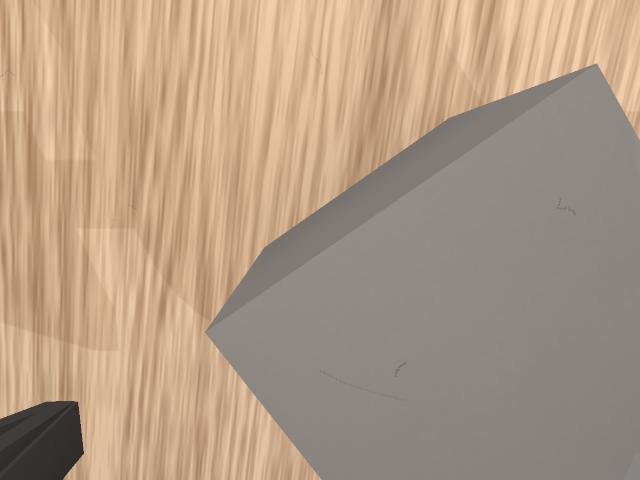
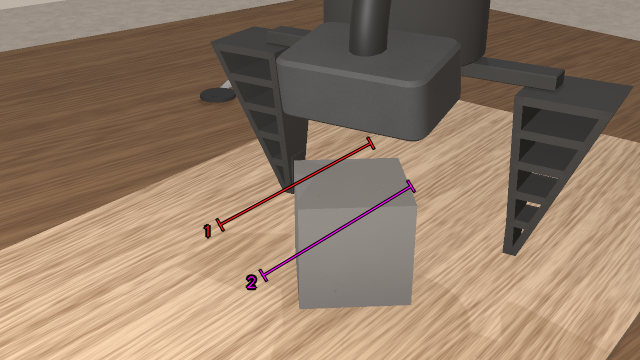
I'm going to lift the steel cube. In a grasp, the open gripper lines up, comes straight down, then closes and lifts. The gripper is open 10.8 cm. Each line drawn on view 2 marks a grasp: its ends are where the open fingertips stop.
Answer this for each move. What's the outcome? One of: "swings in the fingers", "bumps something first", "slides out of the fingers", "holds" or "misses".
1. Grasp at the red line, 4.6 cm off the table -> slides out of the fingers
